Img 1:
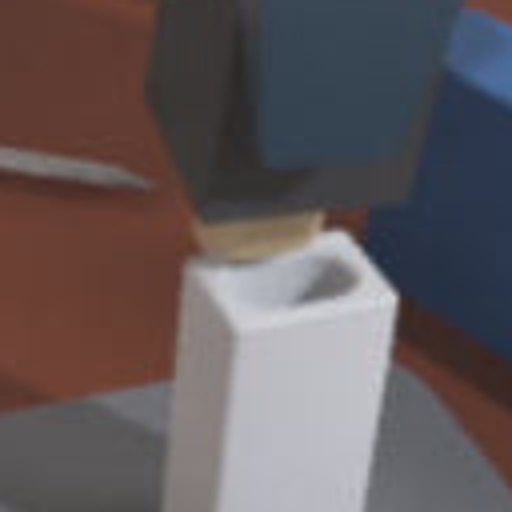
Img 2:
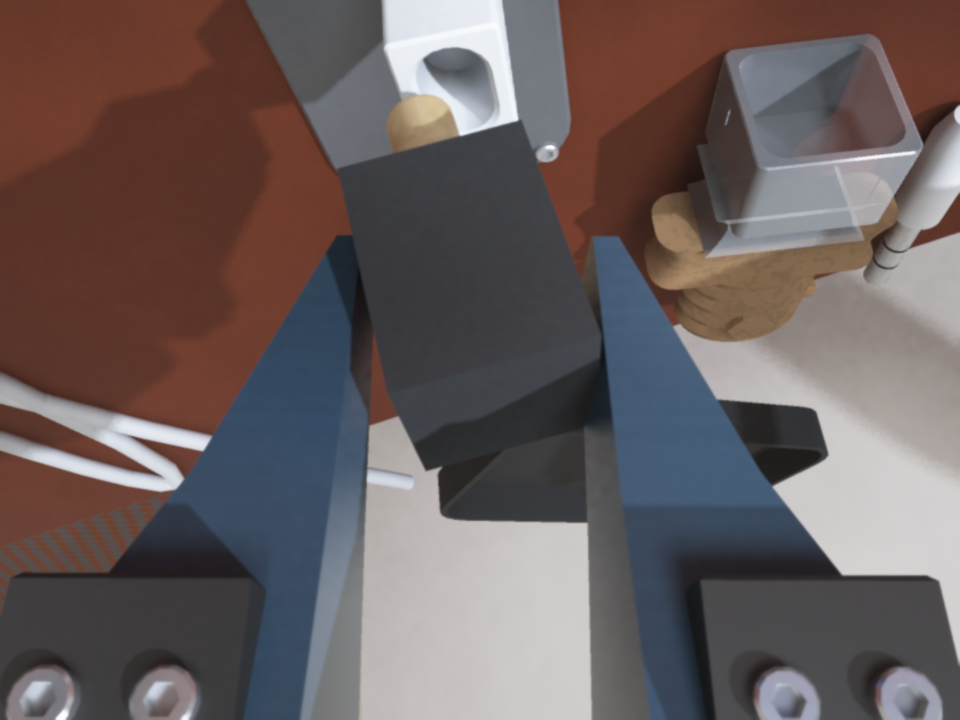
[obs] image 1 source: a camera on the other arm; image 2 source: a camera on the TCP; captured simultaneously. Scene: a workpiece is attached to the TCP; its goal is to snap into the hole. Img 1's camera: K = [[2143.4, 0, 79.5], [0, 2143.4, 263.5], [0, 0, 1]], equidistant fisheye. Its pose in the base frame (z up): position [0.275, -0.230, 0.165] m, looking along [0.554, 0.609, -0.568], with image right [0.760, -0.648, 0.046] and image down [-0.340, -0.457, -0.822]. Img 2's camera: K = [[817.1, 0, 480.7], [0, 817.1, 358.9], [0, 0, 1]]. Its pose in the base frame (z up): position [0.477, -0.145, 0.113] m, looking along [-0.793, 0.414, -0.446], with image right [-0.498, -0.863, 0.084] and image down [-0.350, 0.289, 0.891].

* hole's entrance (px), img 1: [290, 276]
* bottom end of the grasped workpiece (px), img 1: [255, 231]
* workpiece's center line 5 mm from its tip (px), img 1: [262, 195]
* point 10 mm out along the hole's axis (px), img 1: [301, 194]
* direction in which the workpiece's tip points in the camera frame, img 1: [-0.10, 0.72, 0.69]
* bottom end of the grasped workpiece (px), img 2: [422, 134]
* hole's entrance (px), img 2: [456, 96]
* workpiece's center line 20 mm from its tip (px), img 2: [461, 266]
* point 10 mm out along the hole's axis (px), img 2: [462, 161]
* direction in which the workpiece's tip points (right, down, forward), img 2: [-0.25, -0.86, 0.45]
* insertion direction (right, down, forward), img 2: [-0.08, -0.89, 0.45]
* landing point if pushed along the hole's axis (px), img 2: [421, 116]
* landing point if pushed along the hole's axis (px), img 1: [252, 254]
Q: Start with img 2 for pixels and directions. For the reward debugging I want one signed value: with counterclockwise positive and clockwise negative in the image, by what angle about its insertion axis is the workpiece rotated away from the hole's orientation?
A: -4°
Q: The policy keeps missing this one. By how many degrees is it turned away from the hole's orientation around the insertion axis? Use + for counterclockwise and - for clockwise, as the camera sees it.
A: -4°
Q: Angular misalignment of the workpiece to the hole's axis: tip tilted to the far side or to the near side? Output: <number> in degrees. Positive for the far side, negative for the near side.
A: 1
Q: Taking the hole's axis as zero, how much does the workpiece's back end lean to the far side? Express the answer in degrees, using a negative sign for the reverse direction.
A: -1
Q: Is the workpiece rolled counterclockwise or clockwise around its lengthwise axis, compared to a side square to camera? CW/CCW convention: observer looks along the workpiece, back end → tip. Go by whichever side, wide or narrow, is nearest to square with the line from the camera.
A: clockwise
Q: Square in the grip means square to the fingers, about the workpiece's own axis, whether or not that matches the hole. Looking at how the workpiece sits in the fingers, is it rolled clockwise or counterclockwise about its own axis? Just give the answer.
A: counterclockwise
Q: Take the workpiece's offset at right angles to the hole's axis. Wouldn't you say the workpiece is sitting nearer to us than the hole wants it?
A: No
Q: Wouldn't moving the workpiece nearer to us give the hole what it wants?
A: Yes
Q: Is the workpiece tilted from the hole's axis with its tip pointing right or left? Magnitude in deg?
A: 9° left
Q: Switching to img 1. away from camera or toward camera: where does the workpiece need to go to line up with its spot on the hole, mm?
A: toward camera, 3.2 mm
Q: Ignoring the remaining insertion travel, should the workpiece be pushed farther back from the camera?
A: No.
